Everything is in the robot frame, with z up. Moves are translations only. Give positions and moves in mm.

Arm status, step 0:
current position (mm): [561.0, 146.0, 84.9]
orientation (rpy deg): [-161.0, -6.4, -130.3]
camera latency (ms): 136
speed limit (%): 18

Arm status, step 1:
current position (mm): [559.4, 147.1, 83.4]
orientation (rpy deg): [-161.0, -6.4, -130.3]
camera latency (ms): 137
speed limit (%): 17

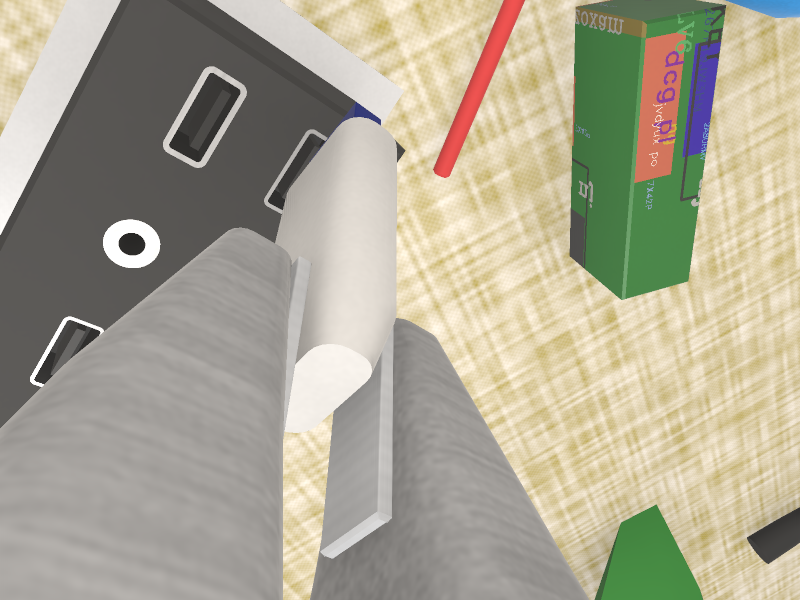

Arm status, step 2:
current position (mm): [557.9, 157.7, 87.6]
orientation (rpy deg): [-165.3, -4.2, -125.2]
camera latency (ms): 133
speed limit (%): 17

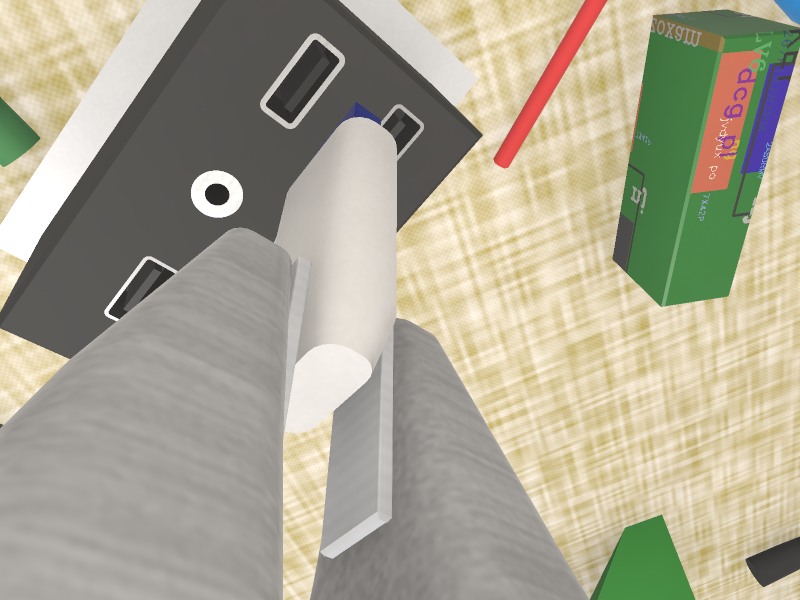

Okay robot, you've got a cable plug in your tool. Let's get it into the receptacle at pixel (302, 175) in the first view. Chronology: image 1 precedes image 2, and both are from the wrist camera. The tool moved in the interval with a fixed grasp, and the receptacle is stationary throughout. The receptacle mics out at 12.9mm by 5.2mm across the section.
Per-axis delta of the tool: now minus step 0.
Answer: [-3.1, 11.7, 2.7]
